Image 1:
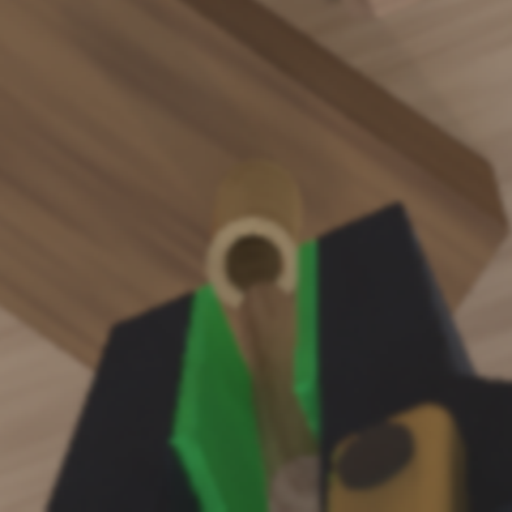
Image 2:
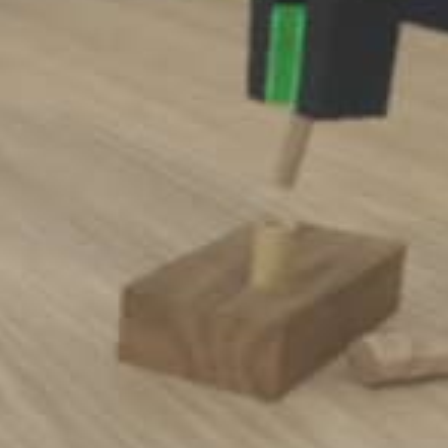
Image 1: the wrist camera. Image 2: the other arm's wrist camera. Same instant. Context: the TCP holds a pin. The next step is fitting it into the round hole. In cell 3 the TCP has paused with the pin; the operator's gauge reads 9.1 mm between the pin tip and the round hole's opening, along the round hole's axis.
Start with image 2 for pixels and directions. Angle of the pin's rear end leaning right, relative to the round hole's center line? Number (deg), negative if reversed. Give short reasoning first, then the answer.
Leading end at (282,184)
10 mm back along its center line: (296,139)
If it were straight, that would be at (286,137)
The difference has a component of 10.2 px right
At about 5.0 px/mm, that's 10.2 / 5.0 = 2.0 mm
Its rear end leans asin(2.0 / 10) = 12° that way, so its leading end points left
Final answer: 12
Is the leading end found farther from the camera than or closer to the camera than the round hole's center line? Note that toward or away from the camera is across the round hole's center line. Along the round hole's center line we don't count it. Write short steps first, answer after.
Image 2: leading end at (282,184), round hole at (276,223)
Image 1: leading end at (265,312), round hole at (252,264)
Let g be the gap along the axis, d the offset away from image 2's camera, and s the offset to the right in image 2
s ≈ 0.5 mm
In image 2 it looks 8.3 mm out along the axis: 0.96 g + 0.27 d = 8.3
In image 1 it looks 1.5 mm across the axis (right is positive): -0.99 d + 0.14 s = 1.5
Solving: g = 9.1 mm, d = -1.4 mm
Final answer: Closer
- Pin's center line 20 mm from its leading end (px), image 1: (284,394)
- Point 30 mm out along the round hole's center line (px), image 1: (237,458)
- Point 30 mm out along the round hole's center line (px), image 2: (289,83)
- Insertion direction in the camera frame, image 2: [-0.04, 0.97, 0.24]
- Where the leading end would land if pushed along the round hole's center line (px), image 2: (278,225)
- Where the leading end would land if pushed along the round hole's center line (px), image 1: (268,263)
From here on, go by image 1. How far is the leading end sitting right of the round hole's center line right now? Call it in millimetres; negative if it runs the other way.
1.5
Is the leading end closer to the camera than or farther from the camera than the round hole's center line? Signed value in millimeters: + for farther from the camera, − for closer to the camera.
-0.2
